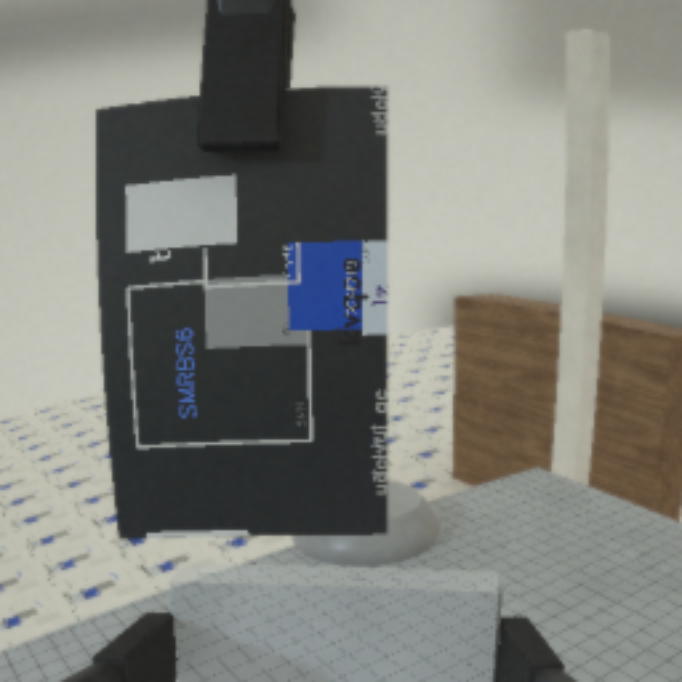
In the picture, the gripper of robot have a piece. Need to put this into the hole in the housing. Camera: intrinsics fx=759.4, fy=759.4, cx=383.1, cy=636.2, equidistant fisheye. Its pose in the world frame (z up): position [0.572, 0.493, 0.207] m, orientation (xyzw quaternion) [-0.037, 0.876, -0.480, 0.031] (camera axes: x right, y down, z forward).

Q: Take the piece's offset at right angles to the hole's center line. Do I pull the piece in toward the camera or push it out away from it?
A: Pull it in toward the camera, 6 mm.
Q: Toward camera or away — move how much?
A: 6 mm toward the camera.
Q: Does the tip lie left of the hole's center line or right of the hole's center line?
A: left
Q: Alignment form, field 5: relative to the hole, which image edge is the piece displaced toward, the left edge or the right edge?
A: Left edge
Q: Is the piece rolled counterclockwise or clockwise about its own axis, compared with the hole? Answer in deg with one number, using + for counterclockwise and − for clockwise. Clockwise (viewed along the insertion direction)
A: 6
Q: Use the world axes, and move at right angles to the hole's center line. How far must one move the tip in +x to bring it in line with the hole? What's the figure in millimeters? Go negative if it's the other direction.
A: -17
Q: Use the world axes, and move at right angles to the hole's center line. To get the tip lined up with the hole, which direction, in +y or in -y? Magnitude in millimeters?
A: +y, 2 mm
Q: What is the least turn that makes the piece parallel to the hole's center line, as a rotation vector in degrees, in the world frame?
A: [0, 0, 0]
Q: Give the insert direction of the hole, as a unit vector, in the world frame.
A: [0.01, 0.14, -0.99]
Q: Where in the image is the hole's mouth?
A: (333, 575)
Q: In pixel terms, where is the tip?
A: (249, 535)
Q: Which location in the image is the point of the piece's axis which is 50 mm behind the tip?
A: (238, 277)
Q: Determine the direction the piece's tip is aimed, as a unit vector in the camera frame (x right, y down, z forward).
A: [0.00, 0.91, 0.42]
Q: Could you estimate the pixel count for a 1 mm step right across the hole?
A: 5.2
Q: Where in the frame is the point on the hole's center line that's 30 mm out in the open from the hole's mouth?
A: (330, 421)
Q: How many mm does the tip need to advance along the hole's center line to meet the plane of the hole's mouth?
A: 7 mm
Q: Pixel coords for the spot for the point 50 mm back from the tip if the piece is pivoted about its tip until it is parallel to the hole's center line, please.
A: (238, 277)
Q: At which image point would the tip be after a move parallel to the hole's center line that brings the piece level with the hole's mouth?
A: (251, 569)
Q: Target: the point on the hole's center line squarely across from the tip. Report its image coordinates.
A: (332, 540)
